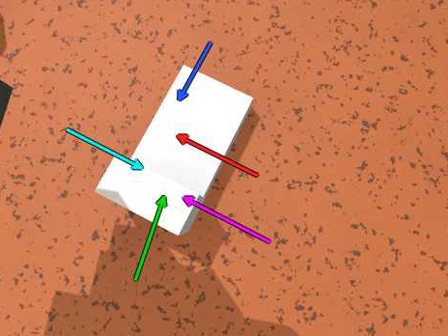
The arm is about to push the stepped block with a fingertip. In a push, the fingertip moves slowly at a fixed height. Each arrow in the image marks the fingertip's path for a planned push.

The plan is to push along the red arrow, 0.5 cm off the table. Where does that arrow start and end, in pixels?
From [257, 175] to [178, 136]

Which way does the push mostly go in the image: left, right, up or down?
left

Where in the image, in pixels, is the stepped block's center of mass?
[177, 158]

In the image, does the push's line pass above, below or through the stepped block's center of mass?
Above it

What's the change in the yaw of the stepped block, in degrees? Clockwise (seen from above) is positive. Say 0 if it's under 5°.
-37
